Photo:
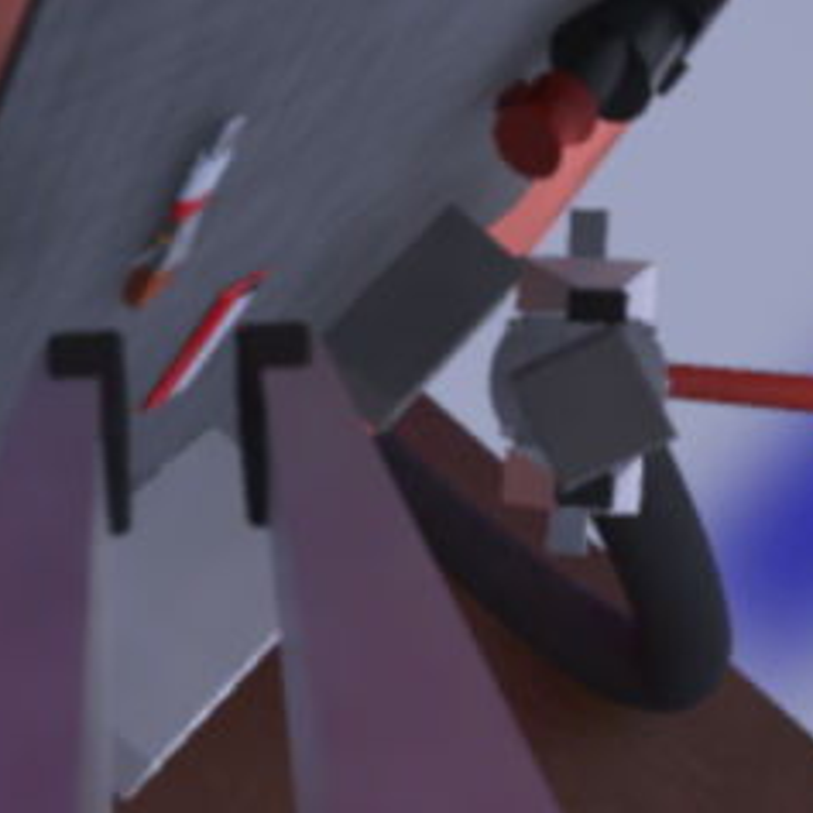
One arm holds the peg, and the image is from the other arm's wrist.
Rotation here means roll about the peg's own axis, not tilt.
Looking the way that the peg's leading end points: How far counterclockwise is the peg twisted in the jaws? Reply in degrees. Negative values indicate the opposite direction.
-29.8

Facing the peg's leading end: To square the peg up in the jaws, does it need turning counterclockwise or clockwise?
clockwise
